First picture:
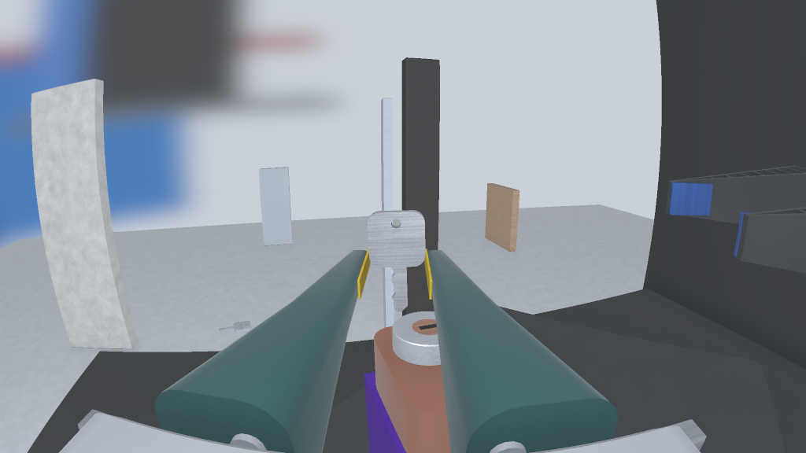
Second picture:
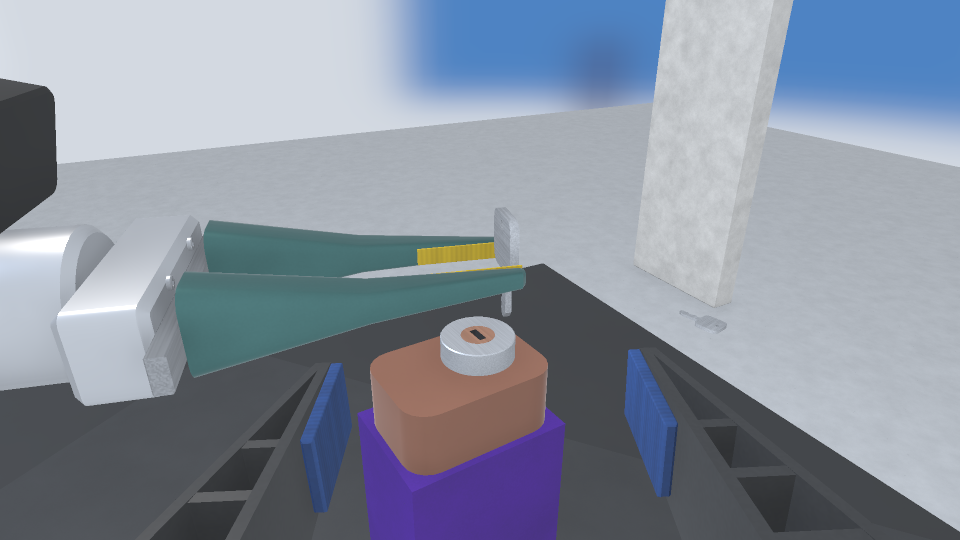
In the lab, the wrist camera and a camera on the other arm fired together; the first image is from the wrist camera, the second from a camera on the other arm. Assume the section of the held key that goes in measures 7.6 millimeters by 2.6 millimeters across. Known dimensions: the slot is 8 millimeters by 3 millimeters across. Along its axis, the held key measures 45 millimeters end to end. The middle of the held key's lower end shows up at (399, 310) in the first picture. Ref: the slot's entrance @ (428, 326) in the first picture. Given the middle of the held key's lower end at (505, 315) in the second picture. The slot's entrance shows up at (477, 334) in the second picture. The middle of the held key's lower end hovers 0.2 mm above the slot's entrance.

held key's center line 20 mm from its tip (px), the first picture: (397, 268)
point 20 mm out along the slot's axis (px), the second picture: (477, 289)
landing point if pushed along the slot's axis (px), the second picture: (505, 315)
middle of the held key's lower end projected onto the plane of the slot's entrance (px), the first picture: (399, 310)

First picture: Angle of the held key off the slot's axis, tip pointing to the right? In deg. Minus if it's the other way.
+1

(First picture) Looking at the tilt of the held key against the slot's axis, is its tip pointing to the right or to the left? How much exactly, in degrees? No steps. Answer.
1° right

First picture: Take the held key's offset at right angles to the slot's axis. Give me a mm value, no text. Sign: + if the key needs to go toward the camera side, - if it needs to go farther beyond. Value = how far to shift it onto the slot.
15

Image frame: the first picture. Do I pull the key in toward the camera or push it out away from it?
Pull it in toward the camera, 15 mm.

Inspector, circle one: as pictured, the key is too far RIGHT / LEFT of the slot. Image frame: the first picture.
Left

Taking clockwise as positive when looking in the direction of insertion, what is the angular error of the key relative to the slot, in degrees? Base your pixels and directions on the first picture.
19°

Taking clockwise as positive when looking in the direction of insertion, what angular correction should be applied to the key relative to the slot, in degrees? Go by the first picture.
-19°

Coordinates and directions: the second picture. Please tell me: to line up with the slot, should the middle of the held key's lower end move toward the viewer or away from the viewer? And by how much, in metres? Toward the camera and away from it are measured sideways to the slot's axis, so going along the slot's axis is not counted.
0.016 m toward

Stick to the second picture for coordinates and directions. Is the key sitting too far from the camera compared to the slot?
Yes

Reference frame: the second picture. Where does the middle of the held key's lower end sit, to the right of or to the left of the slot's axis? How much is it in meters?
0.011 m right

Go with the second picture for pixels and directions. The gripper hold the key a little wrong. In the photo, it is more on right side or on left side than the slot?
Right side
